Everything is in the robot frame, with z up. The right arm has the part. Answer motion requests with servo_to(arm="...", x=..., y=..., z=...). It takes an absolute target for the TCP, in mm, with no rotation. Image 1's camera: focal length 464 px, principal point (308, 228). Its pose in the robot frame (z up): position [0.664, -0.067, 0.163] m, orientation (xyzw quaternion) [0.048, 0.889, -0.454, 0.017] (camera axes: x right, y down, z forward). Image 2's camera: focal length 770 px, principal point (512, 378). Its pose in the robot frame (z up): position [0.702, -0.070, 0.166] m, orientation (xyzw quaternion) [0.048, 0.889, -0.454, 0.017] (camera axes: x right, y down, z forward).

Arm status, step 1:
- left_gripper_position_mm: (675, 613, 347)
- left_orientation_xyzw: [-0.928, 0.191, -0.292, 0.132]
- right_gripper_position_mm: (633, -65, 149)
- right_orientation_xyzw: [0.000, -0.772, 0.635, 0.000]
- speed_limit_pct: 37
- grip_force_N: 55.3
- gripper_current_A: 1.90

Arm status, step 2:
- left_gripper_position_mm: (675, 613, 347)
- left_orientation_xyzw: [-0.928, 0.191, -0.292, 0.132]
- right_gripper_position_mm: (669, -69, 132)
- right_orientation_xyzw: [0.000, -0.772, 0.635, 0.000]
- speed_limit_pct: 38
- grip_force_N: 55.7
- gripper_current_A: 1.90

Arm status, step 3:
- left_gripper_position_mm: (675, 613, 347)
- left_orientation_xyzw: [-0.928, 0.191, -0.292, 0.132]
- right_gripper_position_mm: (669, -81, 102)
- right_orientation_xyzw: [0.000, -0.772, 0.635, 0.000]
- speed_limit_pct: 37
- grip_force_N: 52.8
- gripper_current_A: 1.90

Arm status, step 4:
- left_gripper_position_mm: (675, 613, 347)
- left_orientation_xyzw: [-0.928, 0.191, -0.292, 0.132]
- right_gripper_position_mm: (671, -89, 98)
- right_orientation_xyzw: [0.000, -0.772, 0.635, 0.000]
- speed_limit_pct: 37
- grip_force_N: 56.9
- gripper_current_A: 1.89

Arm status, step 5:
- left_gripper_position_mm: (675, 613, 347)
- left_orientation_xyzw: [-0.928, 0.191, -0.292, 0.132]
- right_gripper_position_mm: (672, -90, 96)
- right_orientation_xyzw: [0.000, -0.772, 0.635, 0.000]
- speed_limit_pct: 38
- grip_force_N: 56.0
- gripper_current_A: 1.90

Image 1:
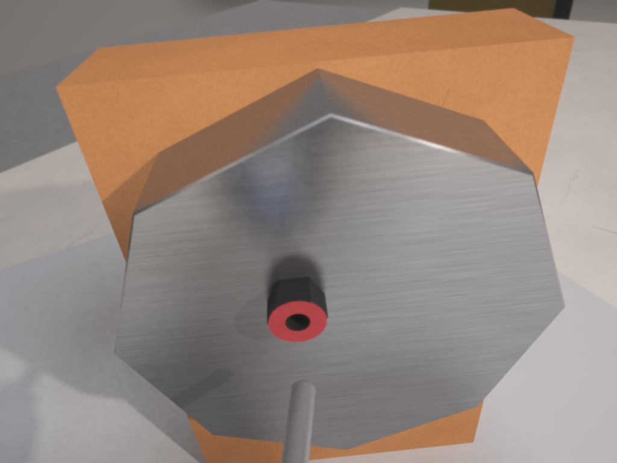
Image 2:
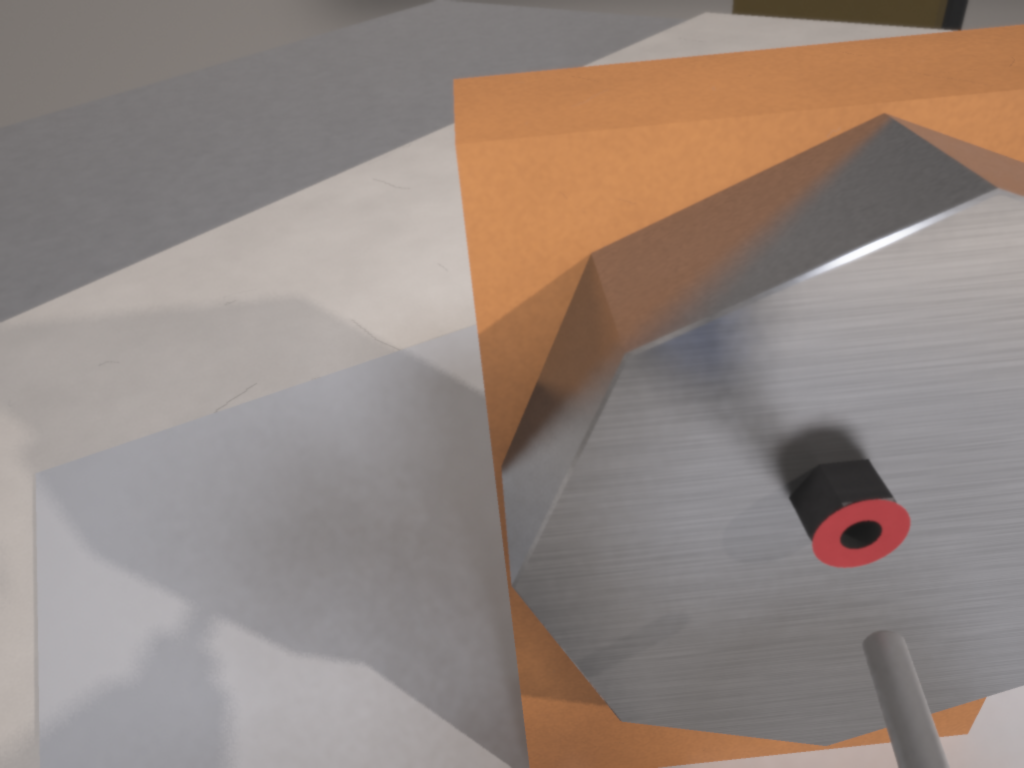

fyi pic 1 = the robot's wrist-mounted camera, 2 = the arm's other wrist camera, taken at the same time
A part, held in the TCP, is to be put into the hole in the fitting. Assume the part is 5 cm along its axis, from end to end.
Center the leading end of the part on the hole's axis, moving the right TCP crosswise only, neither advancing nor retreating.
servo_to(arm="right", x=672, y=-90, z=103)
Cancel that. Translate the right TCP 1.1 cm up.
servo_to(arm="right", x=672, y=-90, z=107)
